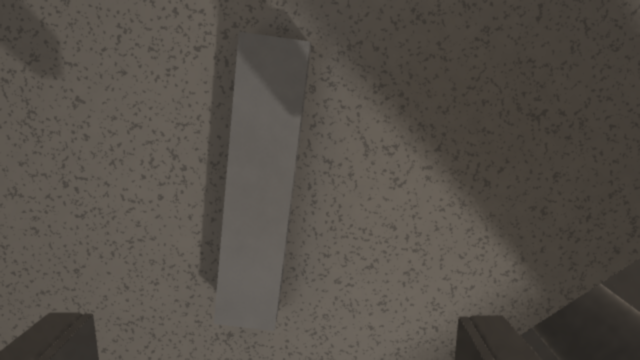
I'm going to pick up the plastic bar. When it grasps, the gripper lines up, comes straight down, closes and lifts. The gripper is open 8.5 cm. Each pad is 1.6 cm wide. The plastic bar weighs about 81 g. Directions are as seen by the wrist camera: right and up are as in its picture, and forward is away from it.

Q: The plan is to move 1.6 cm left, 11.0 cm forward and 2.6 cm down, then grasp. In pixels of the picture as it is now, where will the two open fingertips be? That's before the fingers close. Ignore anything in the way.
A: [180, 311] and [351, 312]

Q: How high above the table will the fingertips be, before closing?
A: 1.1 cm

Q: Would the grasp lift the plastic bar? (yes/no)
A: yes

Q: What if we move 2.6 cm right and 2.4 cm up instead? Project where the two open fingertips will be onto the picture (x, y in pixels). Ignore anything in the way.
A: [205, 242] and [562, 244]

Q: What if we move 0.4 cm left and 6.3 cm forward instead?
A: [172, 281] and [394, 282]

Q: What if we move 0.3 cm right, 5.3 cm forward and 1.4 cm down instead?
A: [182, 325] and [417, 327]

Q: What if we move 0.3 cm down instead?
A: [98, 354] and [455, 356]
